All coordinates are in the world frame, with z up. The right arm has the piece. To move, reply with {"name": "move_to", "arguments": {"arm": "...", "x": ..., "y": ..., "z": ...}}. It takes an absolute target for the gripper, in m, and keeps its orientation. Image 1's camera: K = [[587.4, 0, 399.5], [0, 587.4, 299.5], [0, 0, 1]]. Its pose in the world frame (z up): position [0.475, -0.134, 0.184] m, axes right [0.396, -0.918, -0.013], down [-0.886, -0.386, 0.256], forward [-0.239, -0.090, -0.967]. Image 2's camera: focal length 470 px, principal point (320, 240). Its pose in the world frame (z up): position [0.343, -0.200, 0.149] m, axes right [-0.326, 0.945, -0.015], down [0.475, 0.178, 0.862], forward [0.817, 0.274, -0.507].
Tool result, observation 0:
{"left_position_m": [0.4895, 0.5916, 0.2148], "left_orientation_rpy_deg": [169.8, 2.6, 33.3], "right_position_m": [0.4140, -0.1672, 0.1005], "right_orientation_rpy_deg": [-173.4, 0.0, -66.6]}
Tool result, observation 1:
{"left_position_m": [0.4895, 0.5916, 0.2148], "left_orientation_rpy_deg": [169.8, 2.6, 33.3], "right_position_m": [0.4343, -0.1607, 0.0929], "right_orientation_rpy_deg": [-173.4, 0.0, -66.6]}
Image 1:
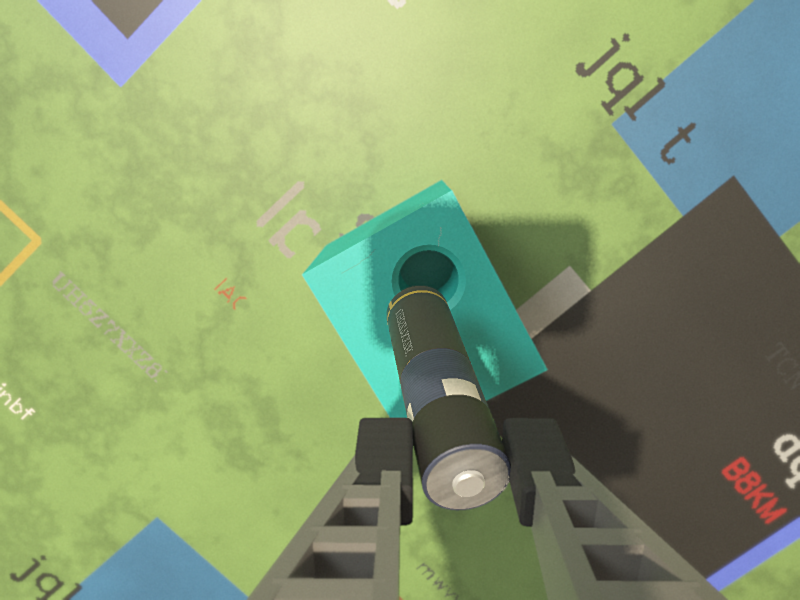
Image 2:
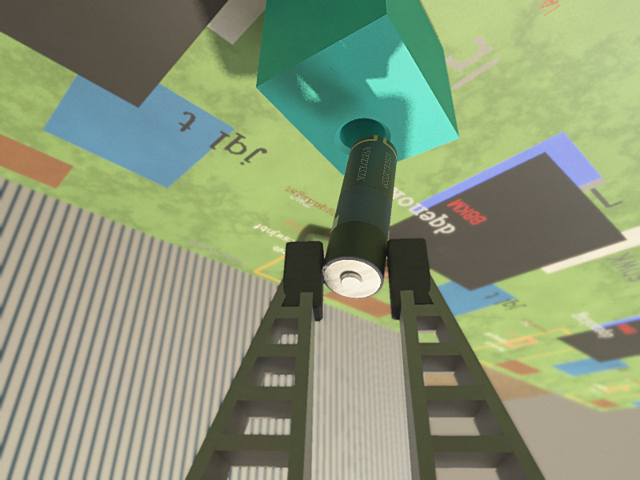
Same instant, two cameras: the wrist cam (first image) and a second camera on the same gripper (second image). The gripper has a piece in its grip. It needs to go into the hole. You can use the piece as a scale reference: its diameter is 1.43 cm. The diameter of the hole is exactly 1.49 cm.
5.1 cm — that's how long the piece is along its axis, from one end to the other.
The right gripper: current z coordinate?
0.0929 m
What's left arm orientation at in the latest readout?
[169.8, 2.6, 33.3]
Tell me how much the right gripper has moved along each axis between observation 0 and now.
[0.0203, 0.0065, -0.0076]
